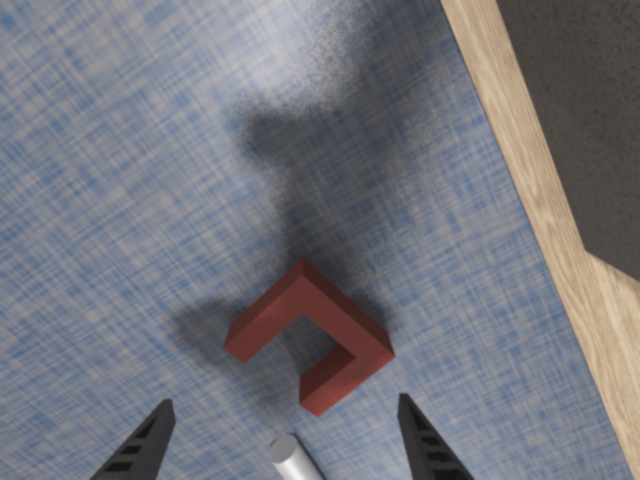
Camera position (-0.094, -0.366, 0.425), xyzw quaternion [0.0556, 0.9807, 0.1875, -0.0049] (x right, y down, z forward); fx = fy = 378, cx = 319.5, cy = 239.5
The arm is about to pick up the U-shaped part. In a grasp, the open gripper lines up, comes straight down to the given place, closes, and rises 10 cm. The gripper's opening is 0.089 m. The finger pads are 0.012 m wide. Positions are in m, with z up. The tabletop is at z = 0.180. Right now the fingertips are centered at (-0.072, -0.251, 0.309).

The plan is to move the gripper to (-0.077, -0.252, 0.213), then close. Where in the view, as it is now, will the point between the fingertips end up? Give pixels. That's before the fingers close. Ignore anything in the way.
(303, 286)

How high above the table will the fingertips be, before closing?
0.033 m

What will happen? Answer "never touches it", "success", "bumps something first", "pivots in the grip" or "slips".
never touches it
